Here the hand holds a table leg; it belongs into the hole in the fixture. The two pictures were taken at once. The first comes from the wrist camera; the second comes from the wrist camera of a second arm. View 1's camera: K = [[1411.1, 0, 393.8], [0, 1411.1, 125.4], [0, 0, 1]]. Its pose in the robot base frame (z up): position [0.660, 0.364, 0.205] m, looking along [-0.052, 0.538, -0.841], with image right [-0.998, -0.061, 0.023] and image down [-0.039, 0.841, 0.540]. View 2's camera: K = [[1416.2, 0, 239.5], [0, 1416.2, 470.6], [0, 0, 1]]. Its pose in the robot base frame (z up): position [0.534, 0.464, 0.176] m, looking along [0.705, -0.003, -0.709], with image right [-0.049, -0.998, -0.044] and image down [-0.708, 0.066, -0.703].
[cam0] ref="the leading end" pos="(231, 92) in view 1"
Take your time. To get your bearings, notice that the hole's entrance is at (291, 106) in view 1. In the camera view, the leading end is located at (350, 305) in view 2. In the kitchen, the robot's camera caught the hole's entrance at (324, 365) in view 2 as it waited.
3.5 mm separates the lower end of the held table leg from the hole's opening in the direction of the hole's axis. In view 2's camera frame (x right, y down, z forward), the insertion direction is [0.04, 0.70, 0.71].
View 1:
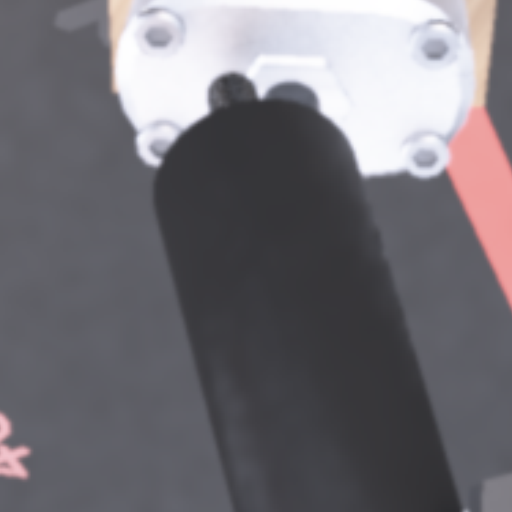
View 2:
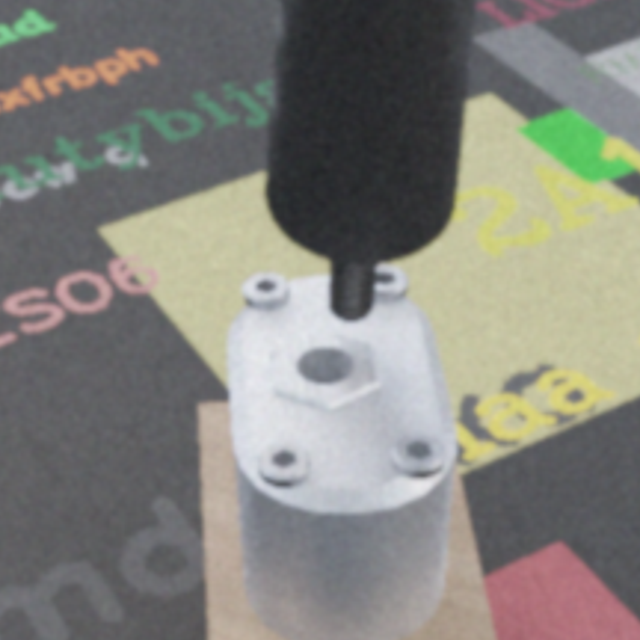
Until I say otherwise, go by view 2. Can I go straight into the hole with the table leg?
Not yet. Swing the table leg's rear end 3 deg to the left and 12 deg further from the camera, pivoting on its leading end. Move the table leg 3 mm to the left and 7 mm nearer to the camera. Then push it straight in.
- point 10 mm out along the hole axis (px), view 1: (287, 153)
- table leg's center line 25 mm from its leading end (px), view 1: (265, 216)
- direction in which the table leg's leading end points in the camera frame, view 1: [-0.23, -0.52, 0.82]
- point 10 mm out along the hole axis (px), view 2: (324, 300)
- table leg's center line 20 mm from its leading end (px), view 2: (360, 190)
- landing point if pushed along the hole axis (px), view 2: (349, 327)
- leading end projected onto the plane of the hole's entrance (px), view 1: (233, 77)
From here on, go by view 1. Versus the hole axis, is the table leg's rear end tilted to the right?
yes
